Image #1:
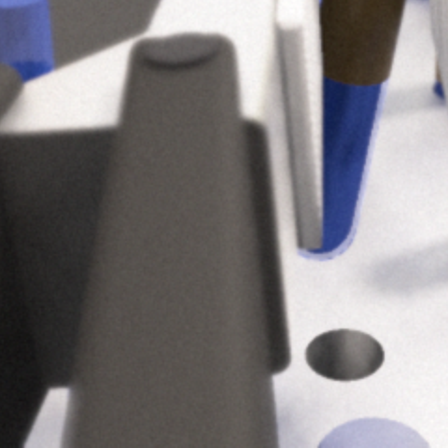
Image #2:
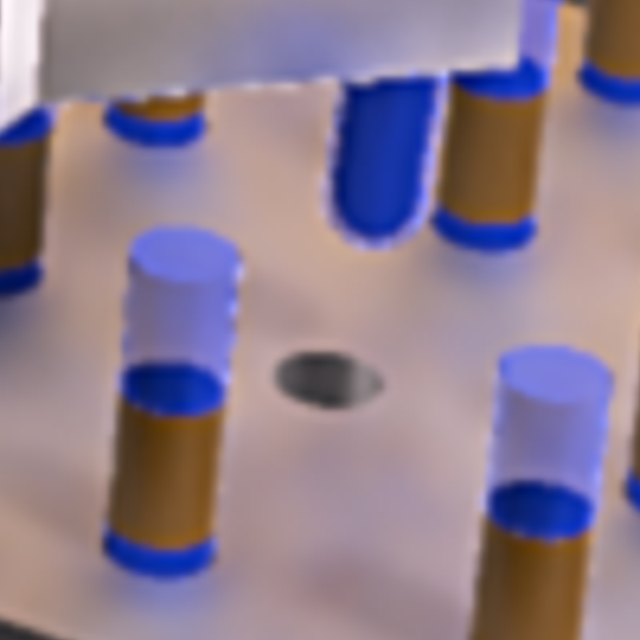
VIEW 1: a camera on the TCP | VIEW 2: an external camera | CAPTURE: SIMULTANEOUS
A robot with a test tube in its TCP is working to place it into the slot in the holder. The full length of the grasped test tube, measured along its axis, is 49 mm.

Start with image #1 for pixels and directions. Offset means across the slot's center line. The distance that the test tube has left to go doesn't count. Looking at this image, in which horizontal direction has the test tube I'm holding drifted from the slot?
To the left.

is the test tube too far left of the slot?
yes

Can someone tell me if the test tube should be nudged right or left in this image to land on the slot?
It should be nudged right.

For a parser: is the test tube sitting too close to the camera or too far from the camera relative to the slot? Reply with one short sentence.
It is too far from the camera.

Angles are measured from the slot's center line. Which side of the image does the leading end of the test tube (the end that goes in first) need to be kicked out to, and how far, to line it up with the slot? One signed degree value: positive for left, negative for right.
-9°

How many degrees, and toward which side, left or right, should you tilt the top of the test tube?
9 degrees, left
